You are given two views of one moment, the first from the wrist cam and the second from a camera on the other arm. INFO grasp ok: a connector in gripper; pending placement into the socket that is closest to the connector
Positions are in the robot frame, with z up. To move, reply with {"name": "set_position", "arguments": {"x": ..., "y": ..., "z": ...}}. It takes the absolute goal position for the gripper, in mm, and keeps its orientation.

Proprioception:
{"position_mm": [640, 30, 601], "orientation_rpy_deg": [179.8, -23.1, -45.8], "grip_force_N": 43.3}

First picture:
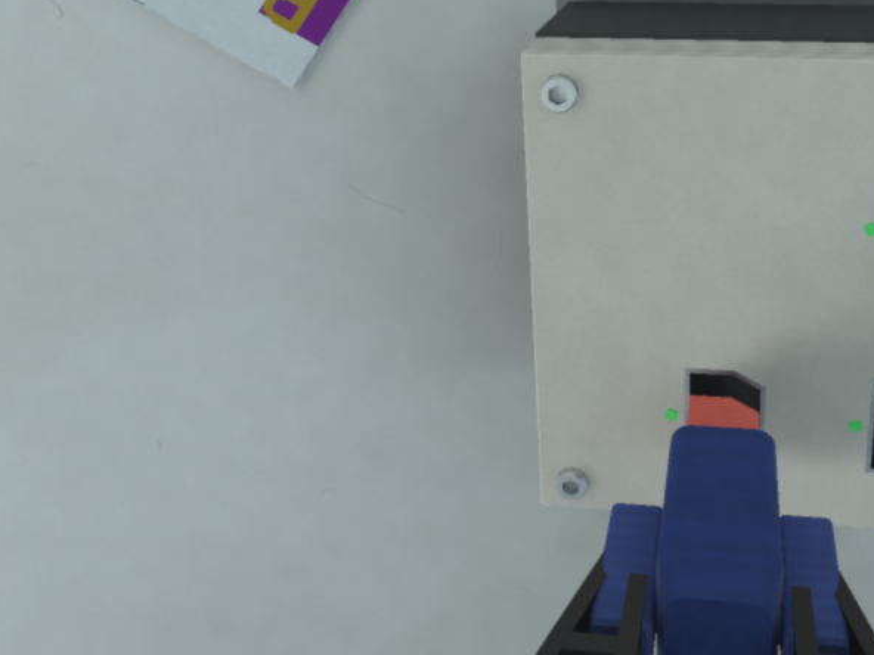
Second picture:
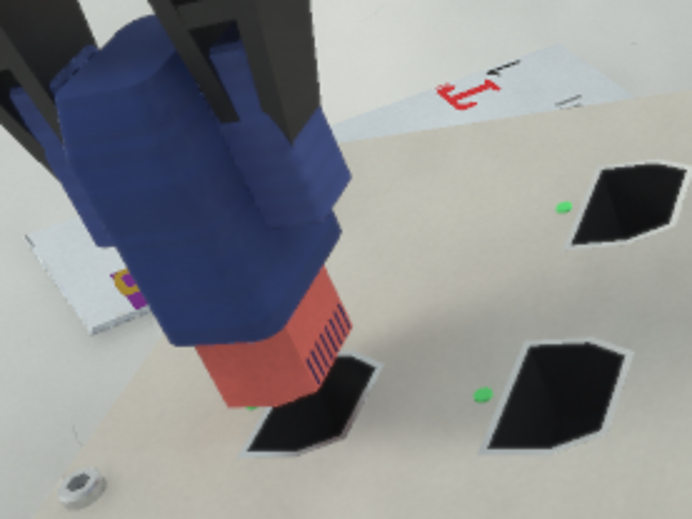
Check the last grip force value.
43.3 N
